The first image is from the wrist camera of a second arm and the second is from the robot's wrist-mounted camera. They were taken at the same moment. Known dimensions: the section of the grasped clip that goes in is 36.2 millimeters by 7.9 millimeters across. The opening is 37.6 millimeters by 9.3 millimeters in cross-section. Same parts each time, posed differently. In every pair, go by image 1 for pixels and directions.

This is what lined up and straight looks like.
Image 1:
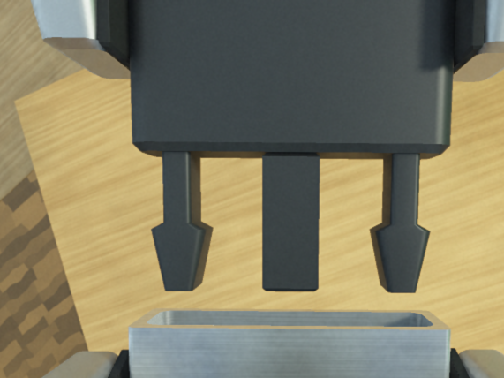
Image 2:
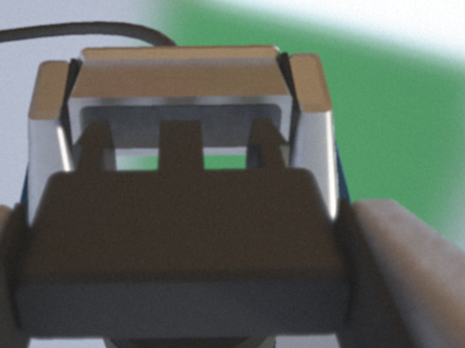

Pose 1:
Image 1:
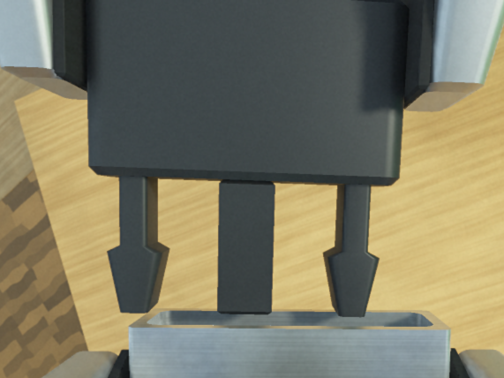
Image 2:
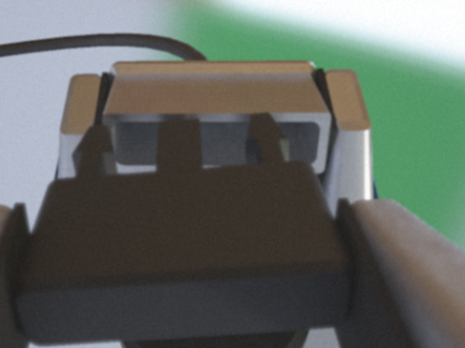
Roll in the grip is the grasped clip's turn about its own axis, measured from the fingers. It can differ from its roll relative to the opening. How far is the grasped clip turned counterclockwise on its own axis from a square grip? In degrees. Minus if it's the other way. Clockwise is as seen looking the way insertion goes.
4
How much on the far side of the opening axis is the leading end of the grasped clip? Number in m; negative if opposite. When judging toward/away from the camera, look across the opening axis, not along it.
0.0021
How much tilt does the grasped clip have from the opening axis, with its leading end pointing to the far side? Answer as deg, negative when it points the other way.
1
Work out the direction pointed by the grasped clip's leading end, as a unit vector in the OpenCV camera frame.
[-0.03, 0.99, 0.12]

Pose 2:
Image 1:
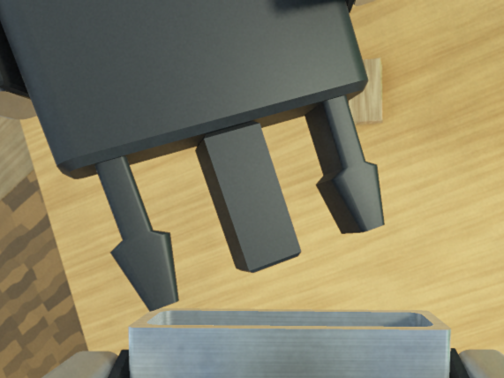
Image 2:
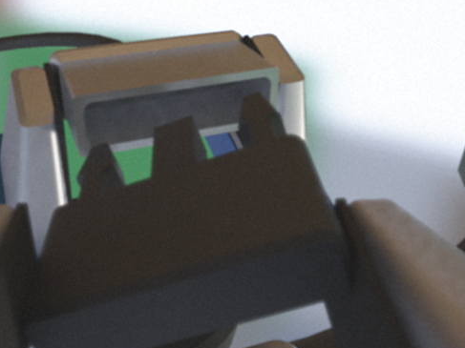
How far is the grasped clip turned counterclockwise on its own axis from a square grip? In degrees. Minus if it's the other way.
20
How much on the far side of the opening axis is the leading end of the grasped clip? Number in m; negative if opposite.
-0.0014
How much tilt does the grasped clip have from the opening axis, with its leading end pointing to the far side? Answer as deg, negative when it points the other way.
1
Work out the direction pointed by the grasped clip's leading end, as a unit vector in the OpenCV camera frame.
[0.31, 0.94, 0.14]

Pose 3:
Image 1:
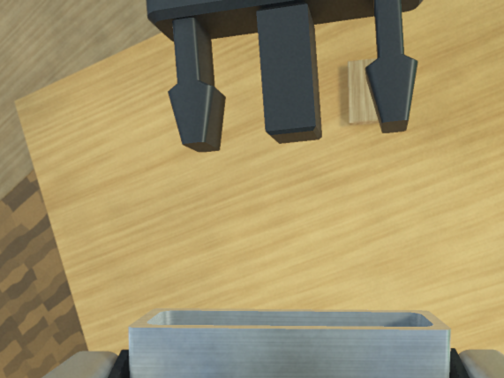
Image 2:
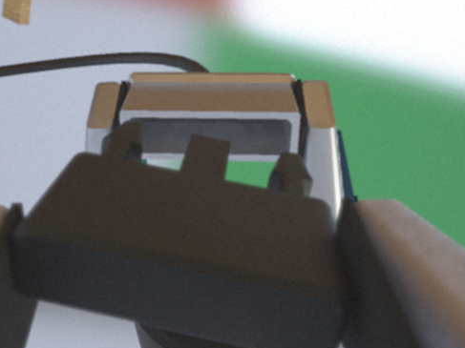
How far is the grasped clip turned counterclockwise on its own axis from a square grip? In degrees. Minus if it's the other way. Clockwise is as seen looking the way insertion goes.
-9
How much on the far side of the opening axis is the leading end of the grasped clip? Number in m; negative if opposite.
0.0084
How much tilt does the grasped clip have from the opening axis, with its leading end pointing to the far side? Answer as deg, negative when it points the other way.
-4
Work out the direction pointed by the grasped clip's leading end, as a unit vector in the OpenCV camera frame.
[0.07, 1.00, 0.04]
